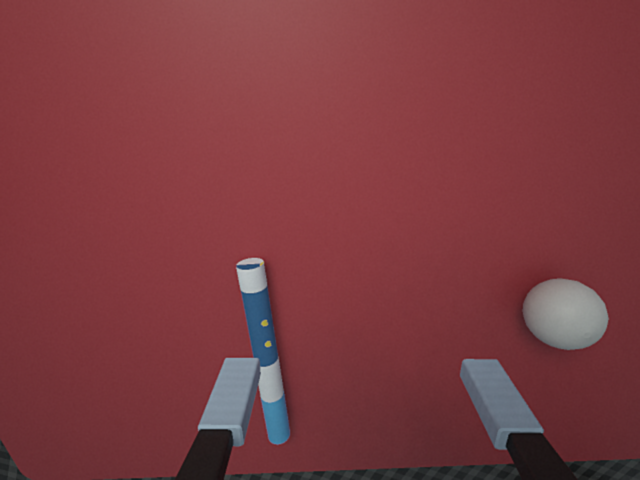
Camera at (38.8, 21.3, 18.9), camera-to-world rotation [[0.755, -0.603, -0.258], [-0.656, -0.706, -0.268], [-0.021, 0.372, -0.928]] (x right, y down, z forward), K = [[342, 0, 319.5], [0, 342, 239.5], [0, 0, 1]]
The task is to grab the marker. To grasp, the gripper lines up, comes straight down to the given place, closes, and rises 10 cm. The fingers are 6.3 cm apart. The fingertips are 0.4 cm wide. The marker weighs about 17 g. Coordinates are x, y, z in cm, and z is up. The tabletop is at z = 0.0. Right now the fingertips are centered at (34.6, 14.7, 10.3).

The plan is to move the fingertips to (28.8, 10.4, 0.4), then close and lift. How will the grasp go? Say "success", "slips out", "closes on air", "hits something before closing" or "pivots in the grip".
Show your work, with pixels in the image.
Open fingertips: (272, 343) and (366, 343)
Their height above the table: 0.4 cm
Way in: a finger hits the marker at (263, 359).
Answer: hits something before closing
